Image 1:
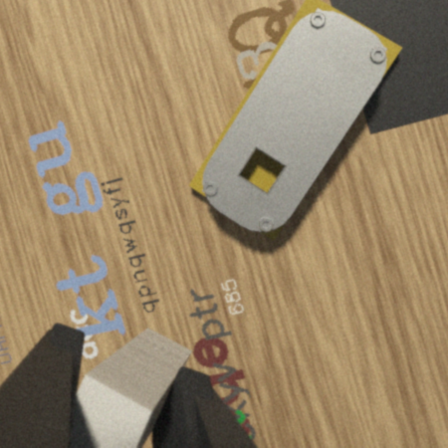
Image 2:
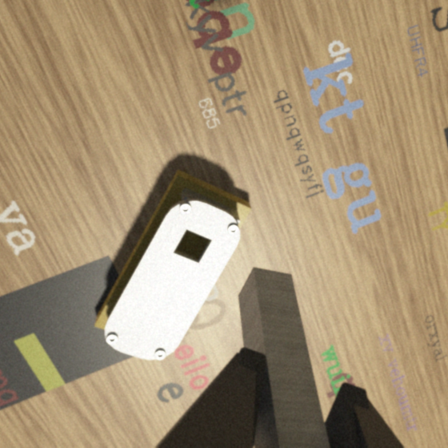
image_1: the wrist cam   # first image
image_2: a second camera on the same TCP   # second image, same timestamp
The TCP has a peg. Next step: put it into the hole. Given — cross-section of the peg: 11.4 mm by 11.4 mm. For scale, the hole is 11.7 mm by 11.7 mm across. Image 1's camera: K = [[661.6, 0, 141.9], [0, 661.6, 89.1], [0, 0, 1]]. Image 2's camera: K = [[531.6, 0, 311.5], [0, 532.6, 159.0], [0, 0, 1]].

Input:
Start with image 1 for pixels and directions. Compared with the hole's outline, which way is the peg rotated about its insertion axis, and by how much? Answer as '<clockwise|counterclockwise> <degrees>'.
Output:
counterclockwise 9

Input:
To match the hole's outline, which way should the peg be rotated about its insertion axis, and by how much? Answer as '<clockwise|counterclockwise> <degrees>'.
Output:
clockwise 9

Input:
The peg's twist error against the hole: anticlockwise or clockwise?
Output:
The twist error is anticlockwise.

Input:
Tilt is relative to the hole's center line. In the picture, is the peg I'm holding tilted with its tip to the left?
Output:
Yes

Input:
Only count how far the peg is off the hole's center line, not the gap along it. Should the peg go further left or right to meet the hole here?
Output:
right

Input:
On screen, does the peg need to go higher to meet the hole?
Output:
Yes

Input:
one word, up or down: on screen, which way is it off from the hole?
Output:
down

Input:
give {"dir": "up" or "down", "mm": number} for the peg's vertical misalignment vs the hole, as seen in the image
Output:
{"dir": "down", "mm": 30.2}

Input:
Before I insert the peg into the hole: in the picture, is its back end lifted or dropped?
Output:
Lifted
